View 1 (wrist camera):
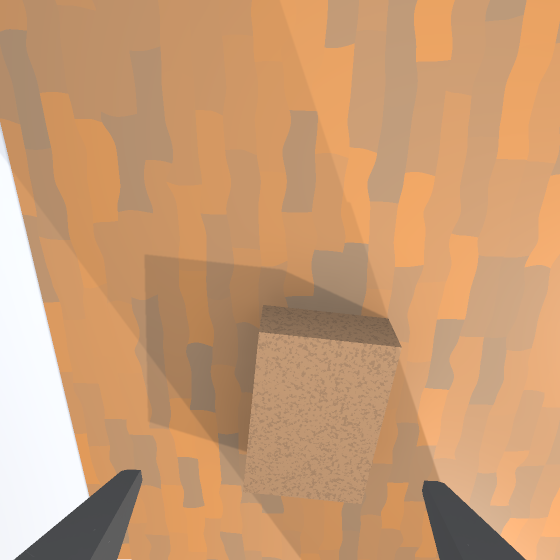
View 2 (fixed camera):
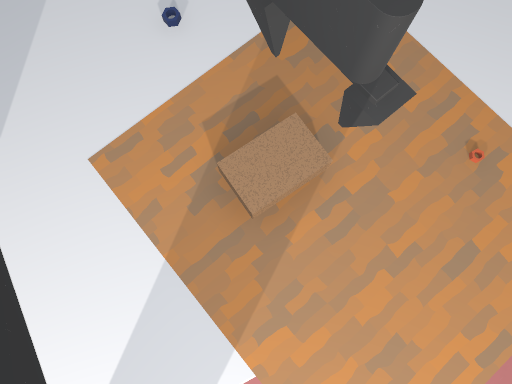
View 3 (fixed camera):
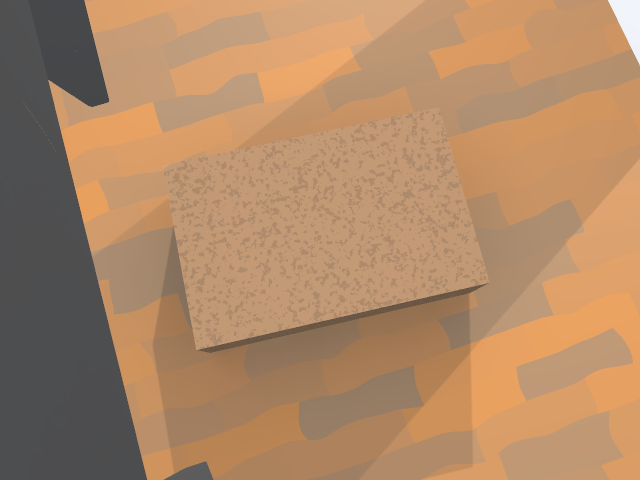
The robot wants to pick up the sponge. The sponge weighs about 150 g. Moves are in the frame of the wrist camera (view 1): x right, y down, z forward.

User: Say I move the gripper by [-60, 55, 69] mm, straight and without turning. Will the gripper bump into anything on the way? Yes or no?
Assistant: No

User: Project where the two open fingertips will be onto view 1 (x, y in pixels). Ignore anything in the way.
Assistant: [63, 522] and [239, 529]

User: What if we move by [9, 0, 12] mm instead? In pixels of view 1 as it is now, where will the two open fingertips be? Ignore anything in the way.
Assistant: [183, 456] and [438, 465]

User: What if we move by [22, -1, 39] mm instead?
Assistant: [233, 424] and [445, 431]
